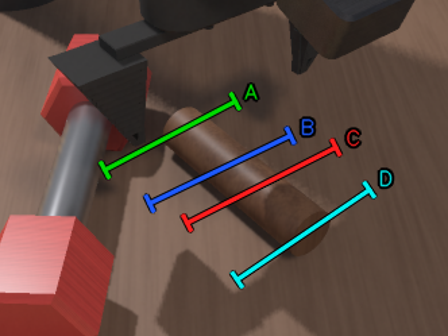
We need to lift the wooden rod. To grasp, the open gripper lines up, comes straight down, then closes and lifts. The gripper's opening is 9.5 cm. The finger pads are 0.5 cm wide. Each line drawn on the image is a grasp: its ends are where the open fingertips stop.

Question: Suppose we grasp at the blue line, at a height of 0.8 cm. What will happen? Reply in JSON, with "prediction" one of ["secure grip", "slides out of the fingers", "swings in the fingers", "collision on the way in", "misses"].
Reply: {"prediction": "secure grip"}
